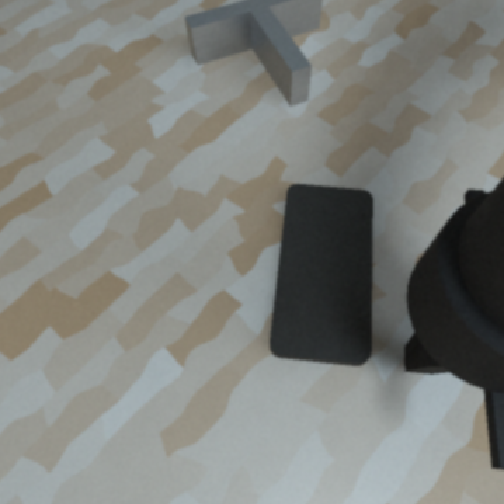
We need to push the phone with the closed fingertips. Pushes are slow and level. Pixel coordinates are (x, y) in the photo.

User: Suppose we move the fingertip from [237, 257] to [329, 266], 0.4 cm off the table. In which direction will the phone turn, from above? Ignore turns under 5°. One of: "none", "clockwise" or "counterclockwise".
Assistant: none
